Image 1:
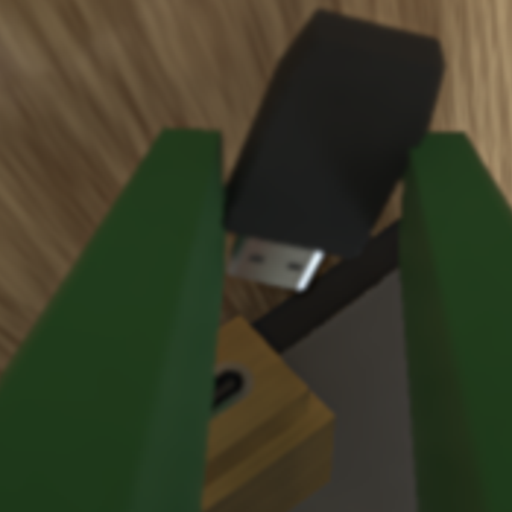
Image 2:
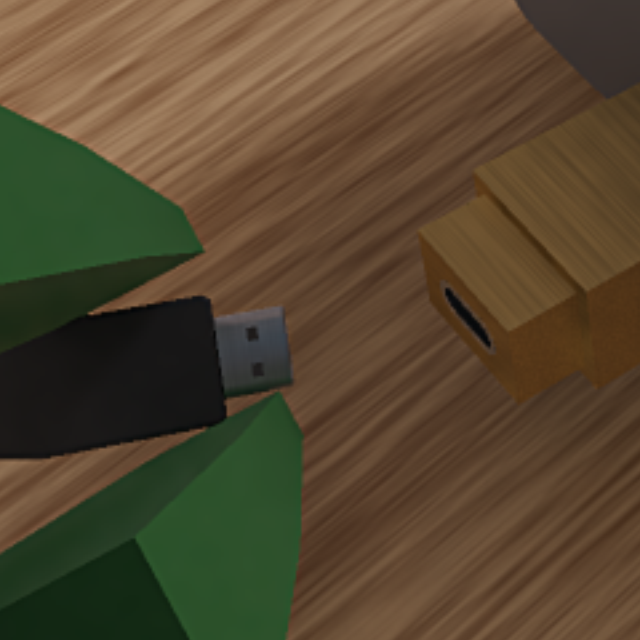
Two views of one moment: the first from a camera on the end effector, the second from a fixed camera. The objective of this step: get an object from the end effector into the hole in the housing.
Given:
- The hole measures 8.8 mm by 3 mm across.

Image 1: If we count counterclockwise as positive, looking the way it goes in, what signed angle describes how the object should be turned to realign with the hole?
41°
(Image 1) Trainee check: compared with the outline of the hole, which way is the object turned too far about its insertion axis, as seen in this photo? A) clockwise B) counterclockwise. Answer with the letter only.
A
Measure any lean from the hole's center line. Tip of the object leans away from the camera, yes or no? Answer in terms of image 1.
No
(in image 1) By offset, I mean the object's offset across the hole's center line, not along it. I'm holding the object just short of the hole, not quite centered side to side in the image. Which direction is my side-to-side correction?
Leftward.
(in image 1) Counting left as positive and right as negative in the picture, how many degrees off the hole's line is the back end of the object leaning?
-21°
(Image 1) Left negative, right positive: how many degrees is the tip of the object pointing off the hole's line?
-21°
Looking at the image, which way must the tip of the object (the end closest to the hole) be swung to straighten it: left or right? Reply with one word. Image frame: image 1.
right
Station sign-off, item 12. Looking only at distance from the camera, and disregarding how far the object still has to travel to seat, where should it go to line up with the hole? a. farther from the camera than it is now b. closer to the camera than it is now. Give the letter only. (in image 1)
b
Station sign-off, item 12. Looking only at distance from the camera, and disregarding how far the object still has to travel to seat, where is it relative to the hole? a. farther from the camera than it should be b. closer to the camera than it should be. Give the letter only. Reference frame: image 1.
a
